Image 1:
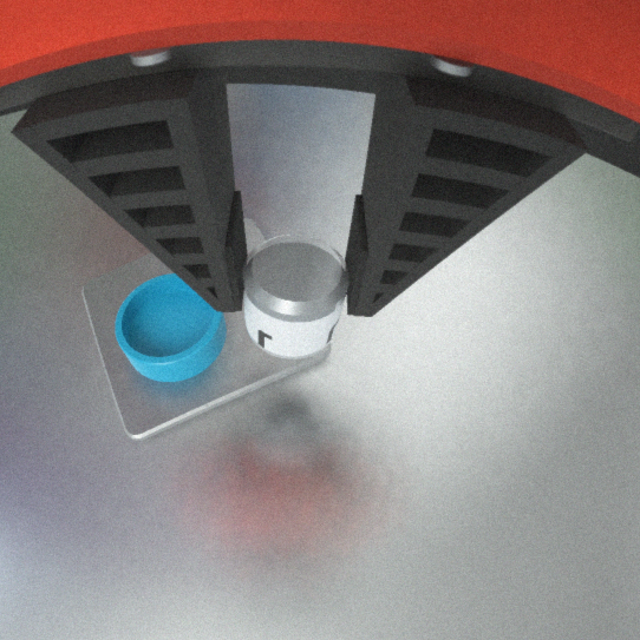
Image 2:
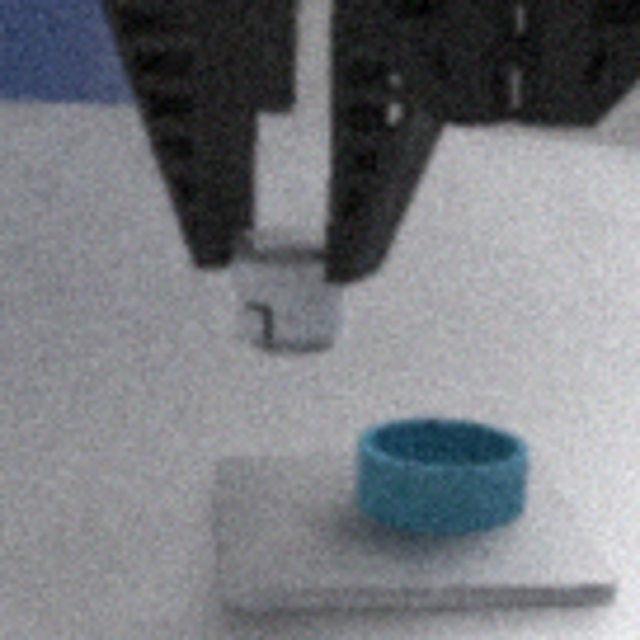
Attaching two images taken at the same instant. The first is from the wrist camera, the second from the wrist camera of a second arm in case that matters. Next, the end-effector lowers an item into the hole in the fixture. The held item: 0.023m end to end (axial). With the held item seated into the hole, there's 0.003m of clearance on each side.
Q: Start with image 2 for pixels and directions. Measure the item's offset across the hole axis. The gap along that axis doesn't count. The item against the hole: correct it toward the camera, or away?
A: toward the camera
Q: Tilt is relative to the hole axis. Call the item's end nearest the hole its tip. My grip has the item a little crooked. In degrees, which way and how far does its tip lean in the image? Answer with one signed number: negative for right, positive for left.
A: -2.5°
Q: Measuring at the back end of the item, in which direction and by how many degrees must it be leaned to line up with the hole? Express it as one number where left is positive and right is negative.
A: -2.5°
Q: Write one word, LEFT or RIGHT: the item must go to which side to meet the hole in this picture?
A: RIGHT
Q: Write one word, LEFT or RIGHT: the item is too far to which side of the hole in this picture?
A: LEFT
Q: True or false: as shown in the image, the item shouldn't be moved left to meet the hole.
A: True
